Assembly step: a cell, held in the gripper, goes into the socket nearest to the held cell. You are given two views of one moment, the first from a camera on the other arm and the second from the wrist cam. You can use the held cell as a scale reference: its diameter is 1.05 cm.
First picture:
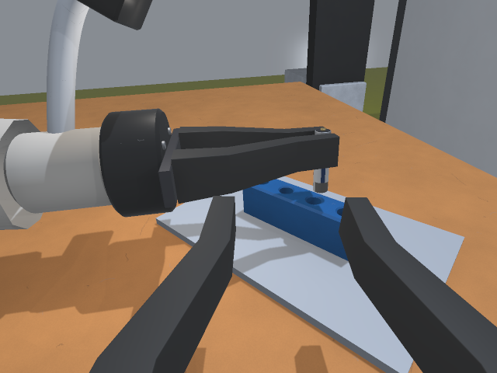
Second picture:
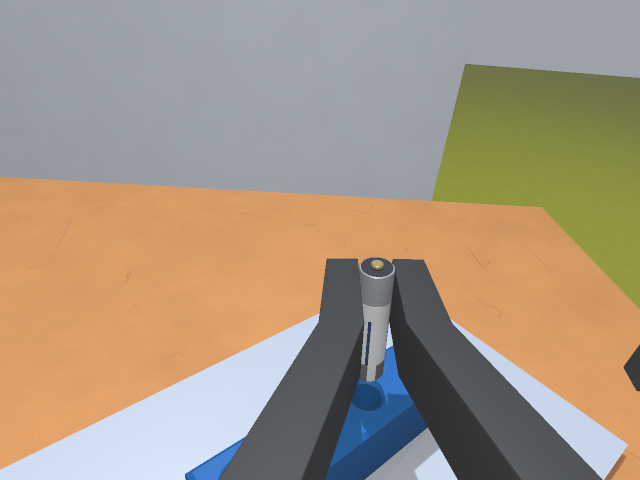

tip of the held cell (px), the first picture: (320, 190)
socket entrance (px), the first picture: (313, 199)
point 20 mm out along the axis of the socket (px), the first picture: (315, 175)
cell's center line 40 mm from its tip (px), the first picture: (322, 136)
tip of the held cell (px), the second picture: (367, 369)
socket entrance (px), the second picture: (366, 394)
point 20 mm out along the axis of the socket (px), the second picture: (374, 354)
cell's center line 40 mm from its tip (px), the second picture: (376, 277)
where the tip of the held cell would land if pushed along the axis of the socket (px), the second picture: (364, 384)
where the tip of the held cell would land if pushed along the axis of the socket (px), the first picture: (319, 199)

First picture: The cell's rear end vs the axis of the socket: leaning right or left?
left

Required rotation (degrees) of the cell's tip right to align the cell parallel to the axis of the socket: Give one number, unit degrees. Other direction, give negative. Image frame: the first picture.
-2

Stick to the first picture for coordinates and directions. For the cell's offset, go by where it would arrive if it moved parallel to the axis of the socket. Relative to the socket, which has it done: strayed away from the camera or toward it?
away

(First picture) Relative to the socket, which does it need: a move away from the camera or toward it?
toward

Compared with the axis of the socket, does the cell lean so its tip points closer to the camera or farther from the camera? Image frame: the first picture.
closer

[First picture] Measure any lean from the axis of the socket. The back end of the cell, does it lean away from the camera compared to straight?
Yes

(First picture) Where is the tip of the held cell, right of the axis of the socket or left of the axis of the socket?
right

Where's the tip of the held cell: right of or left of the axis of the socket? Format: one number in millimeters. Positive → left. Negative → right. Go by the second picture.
1.2
